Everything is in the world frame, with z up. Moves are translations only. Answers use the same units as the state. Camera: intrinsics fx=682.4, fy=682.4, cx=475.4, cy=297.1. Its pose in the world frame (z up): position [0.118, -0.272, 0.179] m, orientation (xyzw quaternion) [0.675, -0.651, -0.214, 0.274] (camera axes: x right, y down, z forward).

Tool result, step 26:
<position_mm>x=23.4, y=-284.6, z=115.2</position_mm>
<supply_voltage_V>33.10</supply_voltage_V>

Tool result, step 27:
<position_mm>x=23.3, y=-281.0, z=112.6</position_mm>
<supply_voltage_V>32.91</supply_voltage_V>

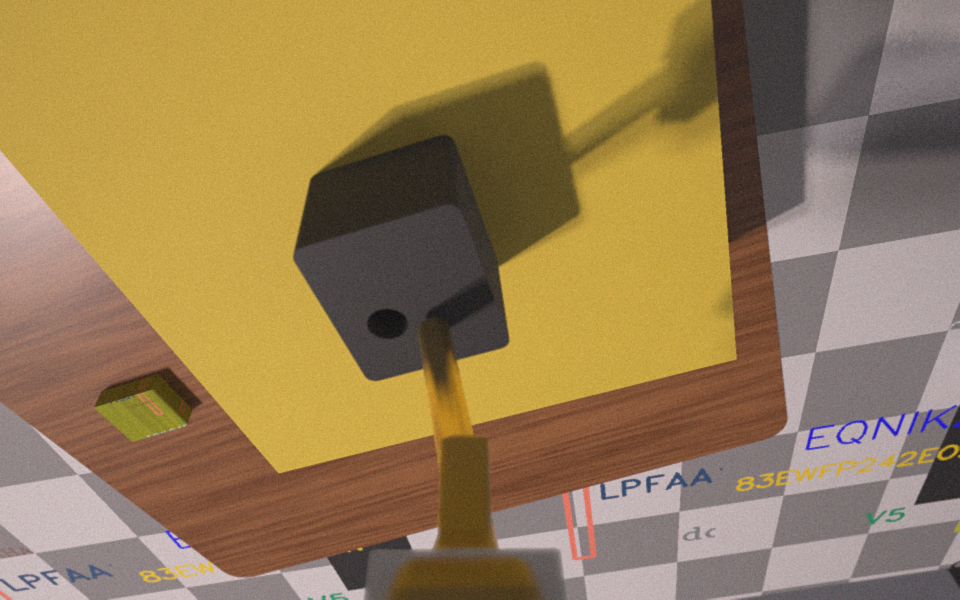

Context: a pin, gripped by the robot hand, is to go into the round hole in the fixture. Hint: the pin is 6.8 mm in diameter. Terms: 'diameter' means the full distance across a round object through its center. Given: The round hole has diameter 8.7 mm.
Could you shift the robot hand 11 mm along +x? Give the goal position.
x=34.3, y=-281.0, z=112.6

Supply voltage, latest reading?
32.91 V

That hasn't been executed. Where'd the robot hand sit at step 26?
x=23.4, y=-284.6, z=115.2
